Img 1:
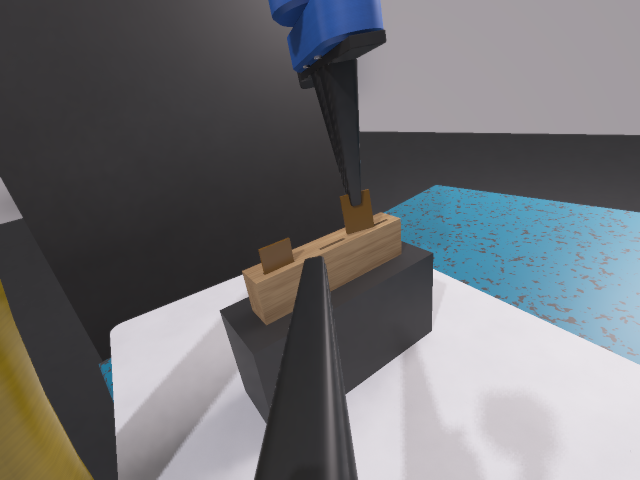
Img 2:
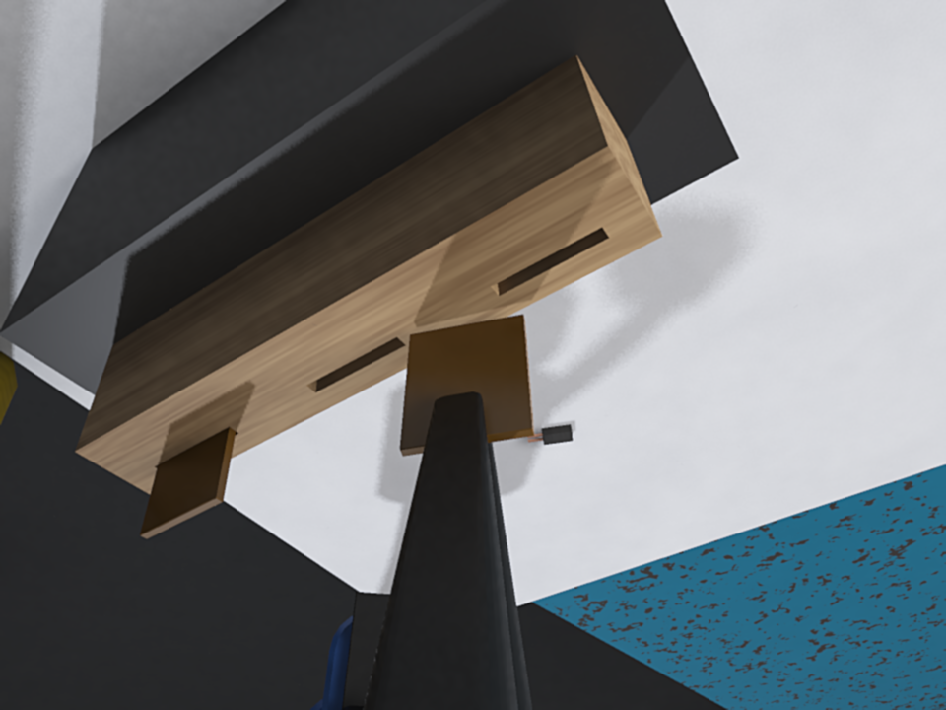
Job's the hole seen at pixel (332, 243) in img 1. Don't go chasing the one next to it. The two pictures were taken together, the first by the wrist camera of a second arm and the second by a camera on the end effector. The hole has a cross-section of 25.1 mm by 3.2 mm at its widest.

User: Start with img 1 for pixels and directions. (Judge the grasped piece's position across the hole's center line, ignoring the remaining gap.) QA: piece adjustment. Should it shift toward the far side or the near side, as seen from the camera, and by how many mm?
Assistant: Near side, 14 mm
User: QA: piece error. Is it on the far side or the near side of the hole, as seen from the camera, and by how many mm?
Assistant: Far side, 14 mm
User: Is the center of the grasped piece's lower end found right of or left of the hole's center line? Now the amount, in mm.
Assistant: 23 mm right
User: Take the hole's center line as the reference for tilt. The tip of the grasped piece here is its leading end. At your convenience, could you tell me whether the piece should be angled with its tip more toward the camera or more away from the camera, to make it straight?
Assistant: Away
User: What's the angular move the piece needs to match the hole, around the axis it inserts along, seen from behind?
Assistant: 20 degrees counterclockwise
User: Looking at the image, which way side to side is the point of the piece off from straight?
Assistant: Right
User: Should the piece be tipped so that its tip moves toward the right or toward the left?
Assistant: Its tip should move toward the left.
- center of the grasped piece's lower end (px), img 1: (360, 230)
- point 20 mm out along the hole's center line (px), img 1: (329, 220)
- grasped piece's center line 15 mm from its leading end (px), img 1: (357, 213)
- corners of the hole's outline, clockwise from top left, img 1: (318, 248), (343, 237), (345, 238), (320, 250)
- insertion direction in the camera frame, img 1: [0.13, 0.89, 0.43]
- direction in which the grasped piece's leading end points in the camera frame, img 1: [0.20, 0.91, 0.36]
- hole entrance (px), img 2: (355, 365)
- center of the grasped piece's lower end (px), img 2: (467, 327)
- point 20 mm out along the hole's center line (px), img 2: (351, 437)
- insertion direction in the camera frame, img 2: [-0.07, -0.71, 0.70]
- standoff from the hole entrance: 3 mm
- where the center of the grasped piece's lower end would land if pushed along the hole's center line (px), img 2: (466, 319)
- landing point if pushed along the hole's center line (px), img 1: (360, 233)
